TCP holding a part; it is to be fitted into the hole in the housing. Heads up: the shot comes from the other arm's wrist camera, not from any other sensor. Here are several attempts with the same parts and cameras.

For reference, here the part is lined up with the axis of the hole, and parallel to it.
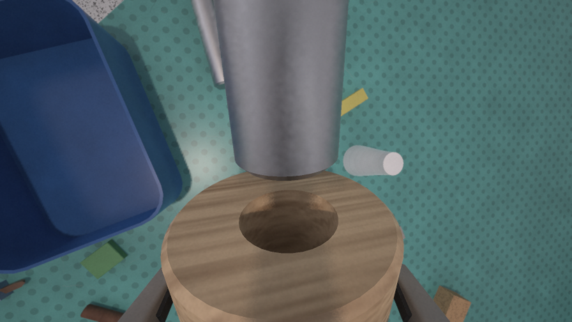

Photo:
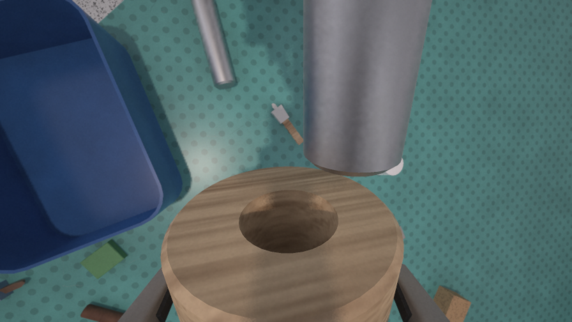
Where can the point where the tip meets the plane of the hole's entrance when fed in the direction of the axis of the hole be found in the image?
(345, 203)

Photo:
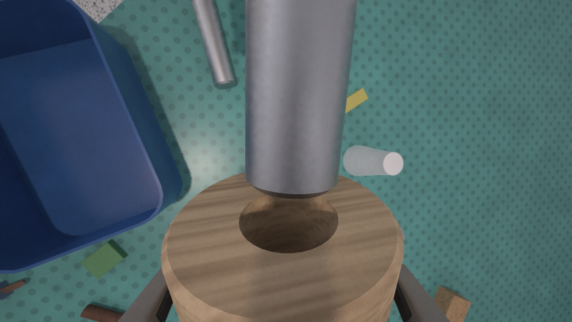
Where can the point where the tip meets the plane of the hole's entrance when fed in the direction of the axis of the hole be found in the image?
(291, 208)

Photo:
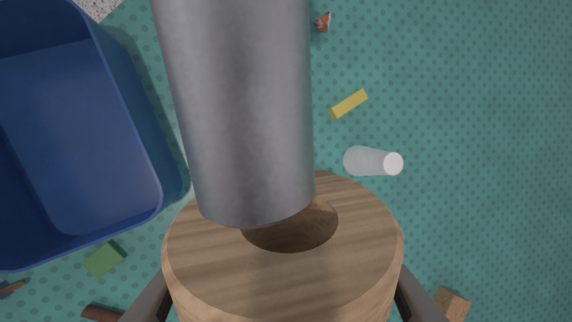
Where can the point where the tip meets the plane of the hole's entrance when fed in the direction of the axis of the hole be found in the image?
(262, 238)

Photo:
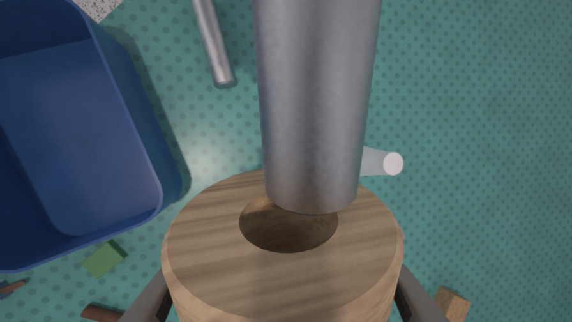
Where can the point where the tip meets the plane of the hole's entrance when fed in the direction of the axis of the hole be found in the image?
(309, 209)

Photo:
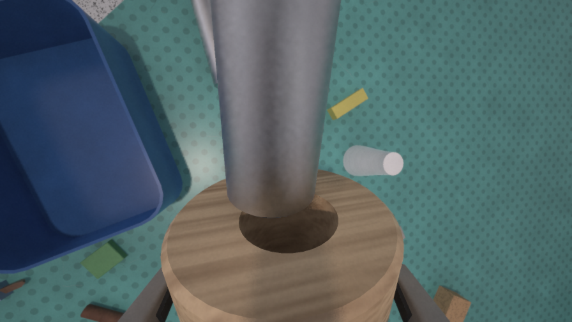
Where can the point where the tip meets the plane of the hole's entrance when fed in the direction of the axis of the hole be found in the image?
(272, 205)

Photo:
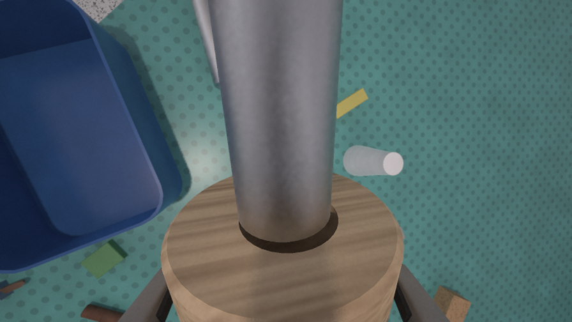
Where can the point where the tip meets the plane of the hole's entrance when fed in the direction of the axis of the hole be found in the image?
(284, 215)
